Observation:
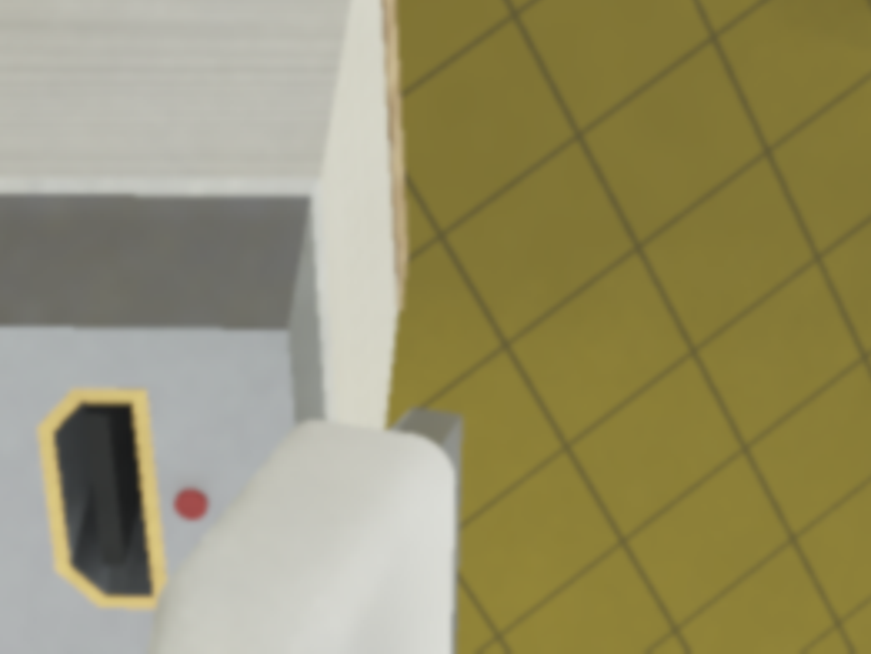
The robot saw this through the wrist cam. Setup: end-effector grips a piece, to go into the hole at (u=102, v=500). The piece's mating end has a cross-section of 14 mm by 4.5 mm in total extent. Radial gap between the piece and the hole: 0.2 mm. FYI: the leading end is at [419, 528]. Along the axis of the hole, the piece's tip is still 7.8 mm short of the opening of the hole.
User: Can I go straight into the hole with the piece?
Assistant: No. Swing the piece's tail end 15.6° right and 11.4° away from the camera, pivoting on its leading end. Shift the piece 0.0177 m left and 0.0090 m away from the camera. Then guide it straight in.
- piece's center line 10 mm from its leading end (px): [362, 618]
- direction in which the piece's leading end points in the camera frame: [0.32, -0.18, 0.93]
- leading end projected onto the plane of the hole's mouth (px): [427, 434]
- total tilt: 19.2°
